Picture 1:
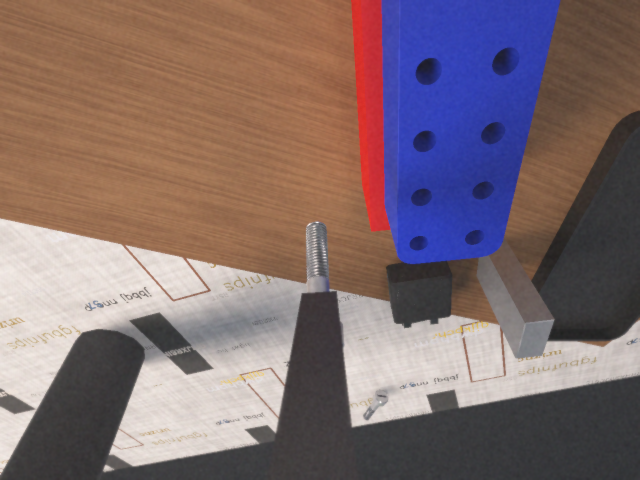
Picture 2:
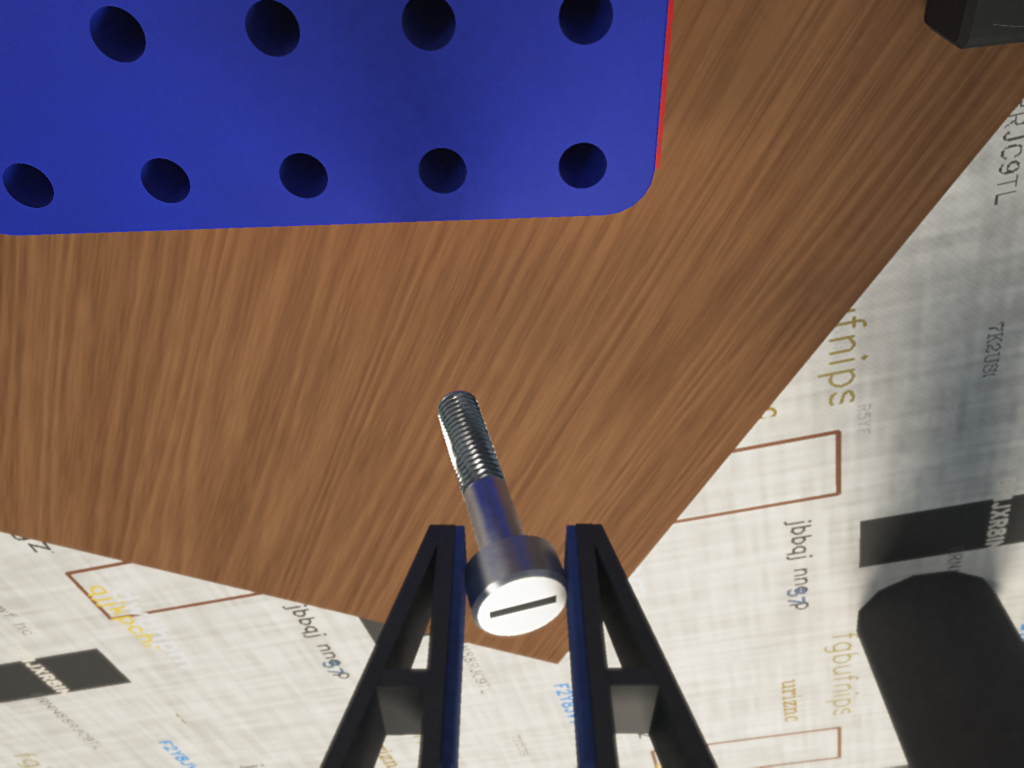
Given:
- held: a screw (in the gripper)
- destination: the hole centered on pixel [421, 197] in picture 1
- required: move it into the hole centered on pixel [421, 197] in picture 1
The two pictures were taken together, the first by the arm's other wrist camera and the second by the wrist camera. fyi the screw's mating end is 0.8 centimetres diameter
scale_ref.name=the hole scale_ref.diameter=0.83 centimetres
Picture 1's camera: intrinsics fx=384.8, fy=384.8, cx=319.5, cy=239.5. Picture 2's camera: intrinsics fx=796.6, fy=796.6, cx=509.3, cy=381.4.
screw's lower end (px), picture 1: (316, 227)
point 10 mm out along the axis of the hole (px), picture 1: (427, 212)
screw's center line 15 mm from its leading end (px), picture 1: (317, 260)
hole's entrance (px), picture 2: (442, 171)
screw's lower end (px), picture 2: (457, 405)
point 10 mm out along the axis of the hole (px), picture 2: (438, 196)
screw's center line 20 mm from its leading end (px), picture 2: (480, 478)
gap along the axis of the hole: 12.4 mm
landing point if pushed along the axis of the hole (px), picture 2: (459, 366)
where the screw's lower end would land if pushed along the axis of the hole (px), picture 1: (315, 208)
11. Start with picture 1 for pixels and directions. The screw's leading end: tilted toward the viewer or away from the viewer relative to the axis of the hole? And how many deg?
toward, 14°
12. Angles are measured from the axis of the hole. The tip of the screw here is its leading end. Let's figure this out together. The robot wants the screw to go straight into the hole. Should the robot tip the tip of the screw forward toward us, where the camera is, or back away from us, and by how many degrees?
Back away from us, 14 degrees.
